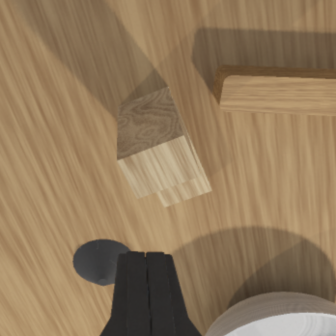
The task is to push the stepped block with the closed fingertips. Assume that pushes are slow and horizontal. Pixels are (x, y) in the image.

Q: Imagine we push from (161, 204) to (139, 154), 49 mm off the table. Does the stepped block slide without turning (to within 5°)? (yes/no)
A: no
